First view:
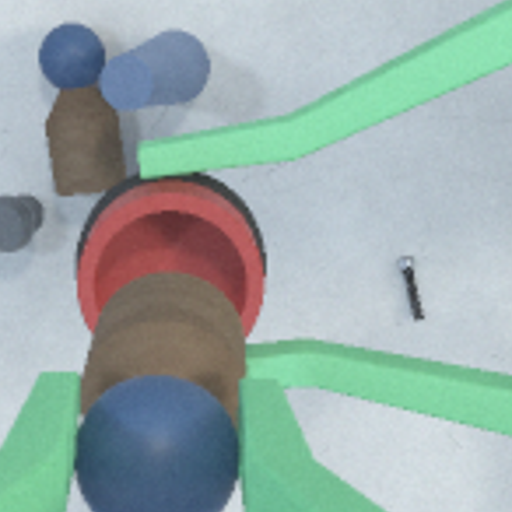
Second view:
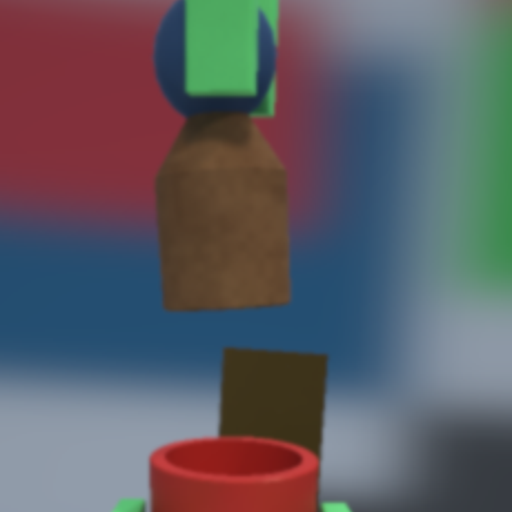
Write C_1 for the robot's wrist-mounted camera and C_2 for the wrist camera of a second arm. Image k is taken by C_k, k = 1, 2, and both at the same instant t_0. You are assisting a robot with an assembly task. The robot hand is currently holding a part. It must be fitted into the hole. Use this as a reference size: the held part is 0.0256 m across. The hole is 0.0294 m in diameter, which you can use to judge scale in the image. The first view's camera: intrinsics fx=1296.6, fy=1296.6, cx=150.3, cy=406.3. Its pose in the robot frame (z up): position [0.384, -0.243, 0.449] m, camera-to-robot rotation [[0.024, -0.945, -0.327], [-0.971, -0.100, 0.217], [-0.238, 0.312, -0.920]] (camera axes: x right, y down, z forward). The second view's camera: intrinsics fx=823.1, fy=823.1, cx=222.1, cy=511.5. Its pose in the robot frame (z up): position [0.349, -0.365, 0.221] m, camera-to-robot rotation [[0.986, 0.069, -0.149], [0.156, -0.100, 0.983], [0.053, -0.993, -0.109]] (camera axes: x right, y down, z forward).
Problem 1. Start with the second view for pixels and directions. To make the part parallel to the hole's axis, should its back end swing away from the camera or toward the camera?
Toward

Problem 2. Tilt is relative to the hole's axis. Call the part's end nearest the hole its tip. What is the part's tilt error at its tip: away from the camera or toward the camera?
The tip is off by 2° toward the camera.
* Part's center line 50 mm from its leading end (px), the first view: [155, 475]
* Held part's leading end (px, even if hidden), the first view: [169, 343]
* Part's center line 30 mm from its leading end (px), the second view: [219, 145]

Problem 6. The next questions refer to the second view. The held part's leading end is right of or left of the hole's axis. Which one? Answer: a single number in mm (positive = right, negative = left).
-2.1

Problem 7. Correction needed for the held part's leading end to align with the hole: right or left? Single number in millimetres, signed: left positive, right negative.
-2.1

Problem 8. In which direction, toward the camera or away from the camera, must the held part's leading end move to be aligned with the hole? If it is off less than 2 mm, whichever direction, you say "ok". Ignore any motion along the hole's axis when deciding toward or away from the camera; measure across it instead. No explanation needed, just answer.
ok
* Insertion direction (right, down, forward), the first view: [0.02, -0.33, 0.95]
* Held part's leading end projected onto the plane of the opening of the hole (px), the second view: [224, 455]
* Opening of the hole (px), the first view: [170, 287]
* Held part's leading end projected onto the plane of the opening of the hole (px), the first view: [169, 298]
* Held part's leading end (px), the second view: [226, 307]
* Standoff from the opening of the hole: 30.9 mm
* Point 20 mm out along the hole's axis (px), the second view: [235, 361]
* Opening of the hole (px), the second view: [233, 456]
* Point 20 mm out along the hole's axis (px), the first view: [170, 314]

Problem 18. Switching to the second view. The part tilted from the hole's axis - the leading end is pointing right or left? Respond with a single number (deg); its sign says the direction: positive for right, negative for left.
4

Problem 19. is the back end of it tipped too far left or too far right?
left
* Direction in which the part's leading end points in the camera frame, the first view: [0.05, -0.39, 0.92]

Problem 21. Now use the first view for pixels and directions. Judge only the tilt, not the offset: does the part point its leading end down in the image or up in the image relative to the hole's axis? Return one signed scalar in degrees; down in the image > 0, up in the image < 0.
-4

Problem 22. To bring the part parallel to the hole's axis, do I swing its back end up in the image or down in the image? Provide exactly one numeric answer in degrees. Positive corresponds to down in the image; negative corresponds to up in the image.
-4

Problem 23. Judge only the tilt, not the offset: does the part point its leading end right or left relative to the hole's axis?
Right
